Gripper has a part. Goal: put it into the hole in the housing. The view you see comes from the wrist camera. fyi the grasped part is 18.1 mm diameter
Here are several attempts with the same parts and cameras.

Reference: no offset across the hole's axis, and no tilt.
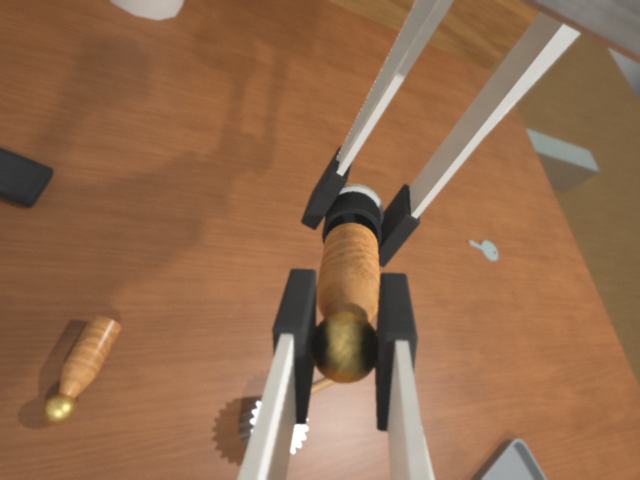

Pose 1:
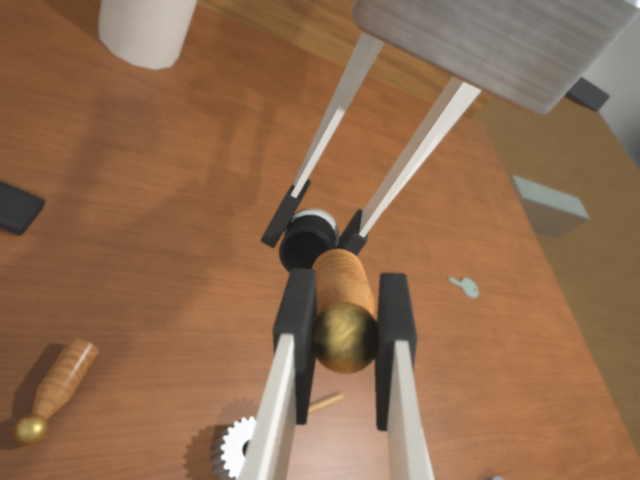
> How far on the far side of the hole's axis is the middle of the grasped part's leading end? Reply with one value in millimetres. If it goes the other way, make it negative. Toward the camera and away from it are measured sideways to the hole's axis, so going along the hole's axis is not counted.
-3.1
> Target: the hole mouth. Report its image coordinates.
(305, 254)
